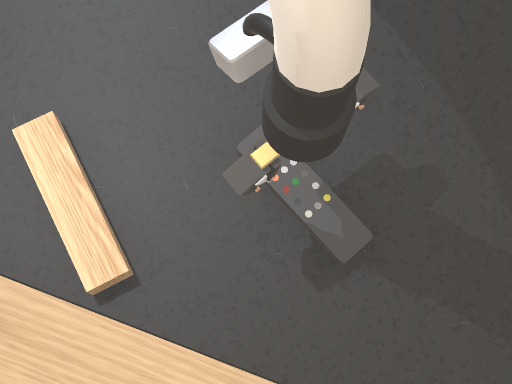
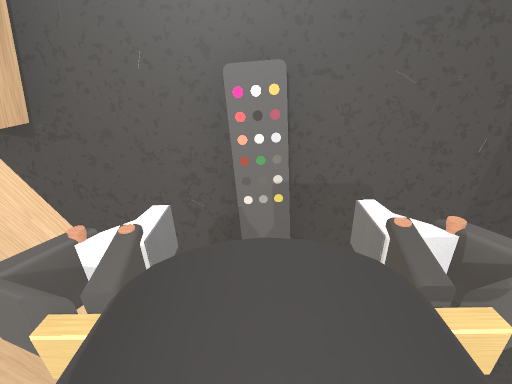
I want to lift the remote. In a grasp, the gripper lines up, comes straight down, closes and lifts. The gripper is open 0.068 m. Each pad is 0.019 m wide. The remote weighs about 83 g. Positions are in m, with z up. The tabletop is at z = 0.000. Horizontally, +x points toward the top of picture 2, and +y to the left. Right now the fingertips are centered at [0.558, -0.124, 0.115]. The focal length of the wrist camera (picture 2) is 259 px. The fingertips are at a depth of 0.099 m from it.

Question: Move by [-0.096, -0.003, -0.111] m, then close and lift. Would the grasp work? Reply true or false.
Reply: true

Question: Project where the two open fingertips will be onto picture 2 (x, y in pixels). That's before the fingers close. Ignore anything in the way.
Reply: [227, 250] and [300, 248]

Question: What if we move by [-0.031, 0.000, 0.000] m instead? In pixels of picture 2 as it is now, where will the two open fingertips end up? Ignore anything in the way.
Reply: [183, 287] and [341, 284]

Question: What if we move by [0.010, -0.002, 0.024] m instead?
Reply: [153, 242] and [394, 236]

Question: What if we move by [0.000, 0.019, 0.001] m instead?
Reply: [124, 227] and [303, 223]

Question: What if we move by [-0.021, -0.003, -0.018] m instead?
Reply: [197, 243] and [339, 240]

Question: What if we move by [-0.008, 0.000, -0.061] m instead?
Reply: [205, 183] and [317, 180]

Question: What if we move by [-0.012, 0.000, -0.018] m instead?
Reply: [189, 228] and [335, 224]

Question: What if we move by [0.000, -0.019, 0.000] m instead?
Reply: [224, 226] and [404, 222]
